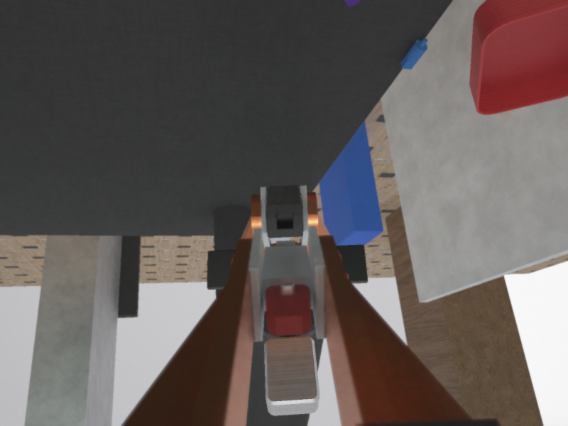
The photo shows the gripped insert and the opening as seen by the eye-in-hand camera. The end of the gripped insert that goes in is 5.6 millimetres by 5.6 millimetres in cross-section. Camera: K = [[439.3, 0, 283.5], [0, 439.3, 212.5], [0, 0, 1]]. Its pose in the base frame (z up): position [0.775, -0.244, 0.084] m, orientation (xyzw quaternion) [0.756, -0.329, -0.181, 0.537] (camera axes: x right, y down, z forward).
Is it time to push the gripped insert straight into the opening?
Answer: Yes. It's lined up and straight, so guide it straight in.

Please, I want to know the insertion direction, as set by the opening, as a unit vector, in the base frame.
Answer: [-0.50, -0.58, -0.64]

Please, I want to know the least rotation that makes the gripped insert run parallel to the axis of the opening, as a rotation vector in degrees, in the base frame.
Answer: [0, 0, 0]

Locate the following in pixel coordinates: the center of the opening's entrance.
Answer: (284, 221)

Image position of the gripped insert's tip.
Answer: (285, 248)

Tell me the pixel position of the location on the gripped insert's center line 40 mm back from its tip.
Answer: (289, 323)

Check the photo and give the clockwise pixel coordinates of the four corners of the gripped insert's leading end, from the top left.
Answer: (276, 240), (294, 239), (295, 256), (277, 257)

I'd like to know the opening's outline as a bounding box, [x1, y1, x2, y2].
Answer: [276, 212, 293, 229]

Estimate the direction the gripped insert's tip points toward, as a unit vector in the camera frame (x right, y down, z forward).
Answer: [-0.01, -0.33, 0.94]

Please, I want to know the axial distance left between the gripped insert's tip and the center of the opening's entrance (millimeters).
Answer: 24.3 mm

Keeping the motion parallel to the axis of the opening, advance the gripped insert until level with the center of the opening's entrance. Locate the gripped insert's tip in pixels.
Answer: (284, 221)

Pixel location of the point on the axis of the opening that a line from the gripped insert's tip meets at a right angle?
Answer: (285, 248)

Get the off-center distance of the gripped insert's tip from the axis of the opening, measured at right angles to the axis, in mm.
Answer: 0.0 mm
